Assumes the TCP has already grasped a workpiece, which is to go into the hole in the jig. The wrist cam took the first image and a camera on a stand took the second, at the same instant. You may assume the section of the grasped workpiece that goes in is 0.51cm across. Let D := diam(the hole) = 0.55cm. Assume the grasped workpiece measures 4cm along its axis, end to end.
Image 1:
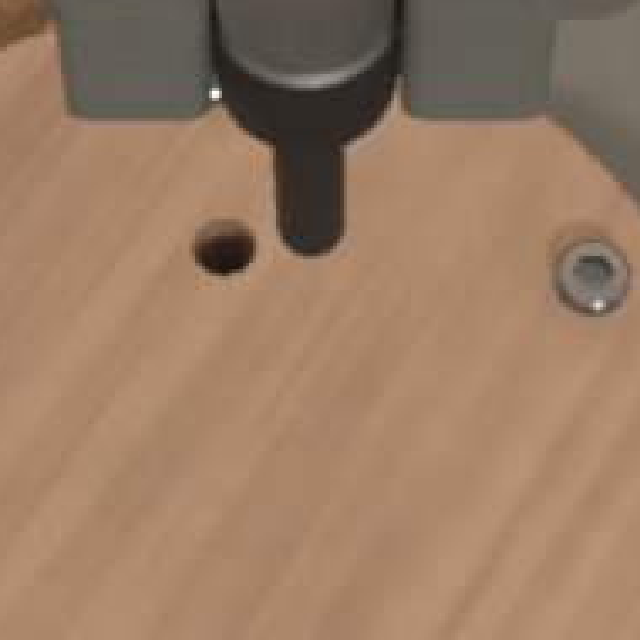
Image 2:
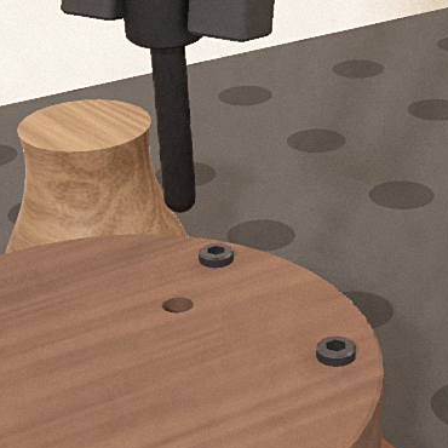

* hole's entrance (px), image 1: (224, 246)
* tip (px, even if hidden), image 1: (311, 235)
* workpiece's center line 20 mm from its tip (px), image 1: (308, 129)
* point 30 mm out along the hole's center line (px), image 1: (202, 85)
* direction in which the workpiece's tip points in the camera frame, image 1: [0.01, 0.38, 0.92]
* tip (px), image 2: (180, 210)
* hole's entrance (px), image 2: (177, 304)
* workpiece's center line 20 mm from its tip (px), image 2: (171, 92)
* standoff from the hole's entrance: 25 mm
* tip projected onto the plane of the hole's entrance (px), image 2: (189, 343)
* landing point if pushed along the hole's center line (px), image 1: (317, 355)

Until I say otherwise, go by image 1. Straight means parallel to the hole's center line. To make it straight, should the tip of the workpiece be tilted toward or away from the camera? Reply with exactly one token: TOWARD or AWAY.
TOWARD

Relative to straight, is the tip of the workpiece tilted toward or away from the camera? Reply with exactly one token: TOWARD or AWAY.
AWAY

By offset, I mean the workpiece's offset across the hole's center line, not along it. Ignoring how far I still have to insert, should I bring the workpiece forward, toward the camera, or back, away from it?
I should bring it back.

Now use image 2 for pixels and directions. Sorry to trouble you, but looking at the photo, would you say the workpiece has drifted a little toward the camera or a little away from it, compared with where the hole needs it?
toward

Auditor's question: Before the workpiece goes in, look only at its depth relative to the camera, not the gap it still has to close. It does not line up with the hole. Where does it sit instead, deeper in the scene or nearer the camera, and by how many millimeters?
Nearer the camera, 13 mm
